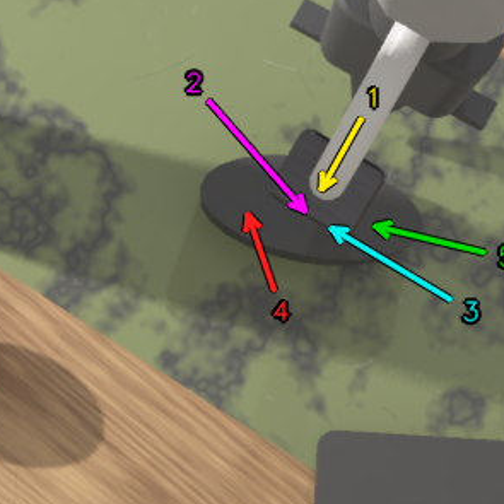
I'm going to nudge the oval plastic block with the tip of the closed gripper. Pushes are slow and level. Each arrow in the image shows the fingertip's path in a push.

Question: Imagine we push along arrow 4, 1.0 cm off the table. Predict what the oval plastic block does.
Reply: It slides, and turns clockwise by about 20° (seen from above).
